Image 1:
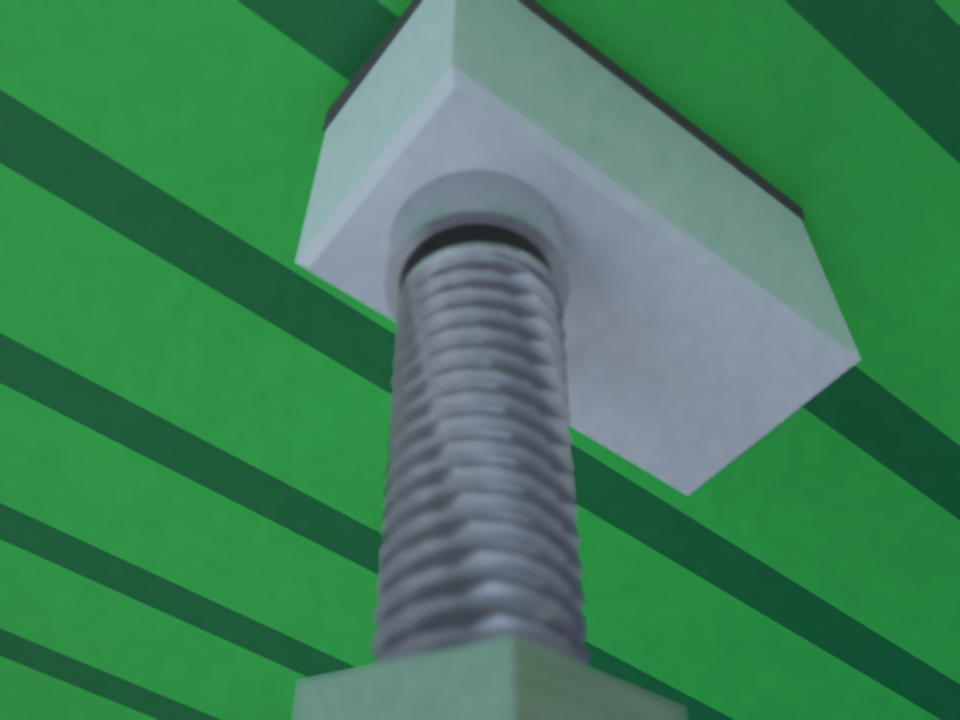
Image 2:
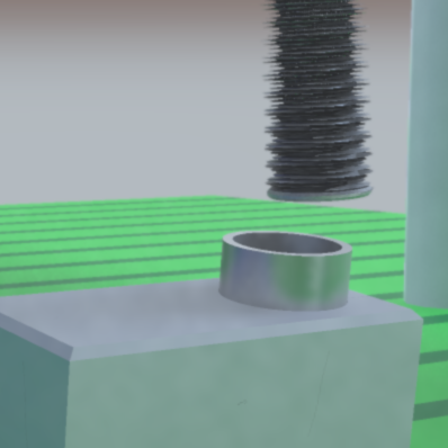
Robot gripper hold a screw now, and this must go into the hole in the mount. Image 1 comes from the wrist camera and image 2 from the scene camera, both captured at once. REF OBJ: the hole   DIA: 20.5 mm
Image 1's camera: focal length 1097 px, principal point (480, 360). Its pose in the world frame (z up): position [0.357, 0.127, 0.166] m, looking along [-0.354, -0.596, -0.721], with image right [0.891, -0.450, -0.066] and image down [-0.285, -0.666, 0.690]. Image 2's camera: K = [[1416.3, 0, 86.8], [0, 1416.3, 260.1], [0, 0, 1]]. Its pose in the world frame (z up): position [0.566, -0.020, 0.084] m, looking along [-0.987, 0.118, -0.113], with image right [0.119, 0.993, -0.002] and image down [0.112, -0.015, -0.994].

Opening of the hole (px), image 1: (477, 290)
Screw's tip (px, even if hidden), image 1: (480, 300)
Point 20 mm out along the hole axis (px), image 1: (476, 390)
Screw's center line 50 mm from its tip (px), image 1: (479, 681)
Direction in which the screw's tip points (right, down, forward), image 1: [0.00, -0.71, 0.70]
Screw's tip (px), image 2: (319, 195)
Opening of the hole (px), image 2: (287, 242)
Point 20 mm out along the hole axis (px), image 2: (296, 136)
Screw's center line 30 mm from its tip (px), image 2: (314, 30)
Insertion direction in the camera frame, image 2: [-0.06, 0.98, 0.20]
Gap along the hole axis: 9.6 mm
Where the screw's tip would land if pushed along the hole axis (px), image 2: (314, 246)
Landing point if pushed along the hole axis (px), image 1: (480, 256)
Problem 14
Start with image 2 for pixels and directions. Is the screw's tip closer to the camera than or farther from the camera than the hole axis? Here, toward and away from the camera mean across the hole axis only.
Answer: Closer
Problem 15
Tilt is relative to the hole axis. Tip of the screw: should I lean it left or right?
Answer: Left.
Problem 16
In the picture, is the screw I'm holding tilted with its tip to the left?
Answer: No
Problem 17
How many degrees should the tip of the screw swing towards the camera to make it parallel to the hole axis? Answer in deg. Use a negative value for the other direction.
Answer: -1.3
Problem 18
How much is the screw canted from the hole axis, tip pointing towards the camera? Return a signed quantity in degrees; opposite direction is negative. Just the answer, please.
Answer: 1.3
